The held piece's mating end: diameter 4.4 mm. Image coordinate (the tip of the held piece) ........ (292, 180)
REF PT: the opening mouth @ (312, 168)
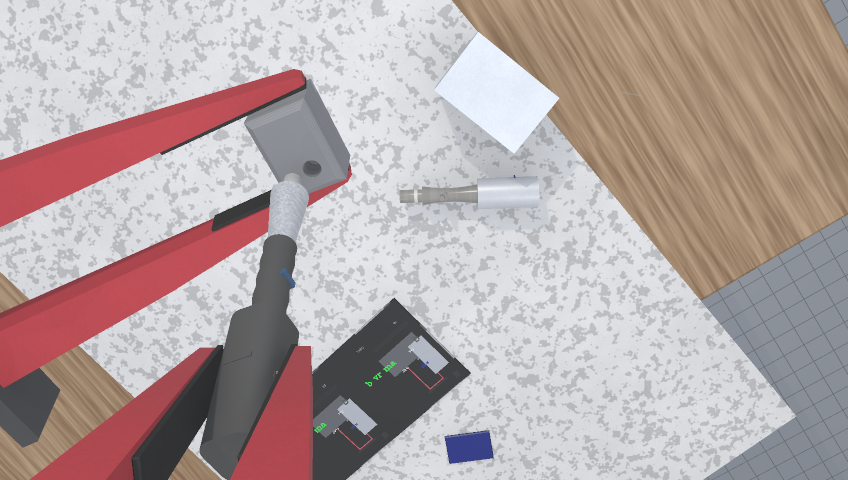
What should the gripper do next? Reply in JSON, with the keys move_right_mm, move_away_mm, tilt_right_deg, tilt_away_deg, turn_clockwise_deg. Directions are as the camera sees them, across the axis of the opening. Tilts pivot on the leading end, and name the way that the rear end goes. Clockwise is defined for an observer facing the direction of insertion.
{"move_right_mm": 3.8, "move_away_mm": -3.8, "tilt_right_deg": -3, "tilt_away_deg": -5, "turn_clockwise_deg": 0}
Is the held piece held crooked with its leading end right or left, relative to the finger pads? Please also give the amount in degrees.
1.6° left
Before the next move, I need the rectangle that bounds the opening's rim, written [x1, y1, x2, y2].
[302, 160, 321, 177]
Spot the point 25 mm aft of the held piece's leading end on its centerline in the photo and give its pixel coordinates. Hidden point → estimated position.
(281, 241)
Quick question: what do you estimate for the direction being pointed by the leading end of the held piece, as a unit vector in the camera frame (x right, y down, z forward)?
[-0.05, -0.62, 0.79]
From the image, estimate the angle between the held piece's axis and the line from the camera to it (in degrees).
33.5
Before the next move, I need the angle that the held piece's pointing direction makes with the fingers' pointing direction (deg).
25.6
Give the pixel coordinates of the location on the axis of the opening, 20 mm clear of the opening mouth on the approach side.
(301, 207)
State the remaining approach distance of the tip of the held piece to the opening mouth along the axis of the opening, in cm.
0.16 cm
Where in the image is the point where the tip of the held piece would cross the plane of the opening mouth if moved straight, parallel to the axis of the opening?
(293, 177)
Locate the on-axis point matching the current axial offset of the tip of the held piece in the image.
(311, 171)
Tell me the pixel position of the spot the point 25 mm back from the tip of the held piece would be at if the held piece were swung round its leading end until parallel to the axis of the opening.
(276, 232)
